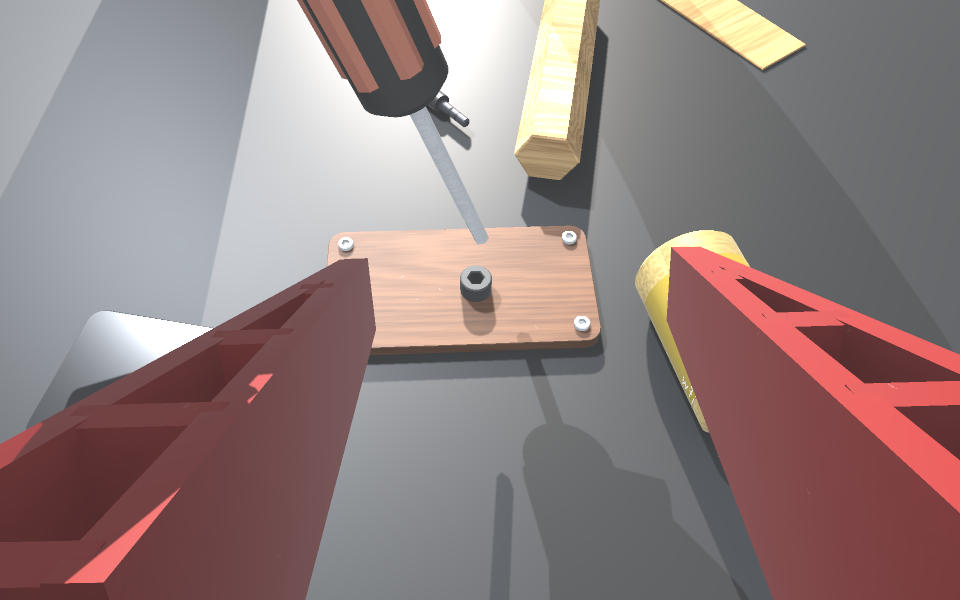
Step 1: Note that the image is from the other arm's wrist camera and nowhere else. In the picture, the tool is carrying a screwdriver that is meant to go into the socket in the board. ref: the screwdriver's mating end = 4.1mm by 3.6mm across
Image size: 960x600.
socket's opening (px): (476, 277)
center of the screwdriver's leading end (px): (482, 239)
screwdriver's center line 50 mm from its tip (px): (408, 91)
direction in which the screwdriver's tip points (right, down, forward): [0.33, 0.59, 0.74]
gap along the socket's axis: 1.8 cm
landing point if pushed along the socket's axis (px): (481, 277)

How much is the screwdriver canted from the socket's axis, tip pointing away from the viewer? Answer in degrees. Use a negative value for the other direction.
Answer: -4

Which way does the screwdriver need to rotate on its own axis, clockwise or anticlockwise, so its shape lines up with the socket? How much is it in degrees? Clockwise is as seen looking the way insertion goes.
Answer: anticlockwise, 6°

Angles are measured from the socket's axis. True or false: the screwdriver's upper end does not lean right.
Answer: true

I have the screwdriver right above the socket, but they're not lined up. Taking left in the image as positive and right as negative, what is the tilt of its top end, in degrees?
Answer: 20°
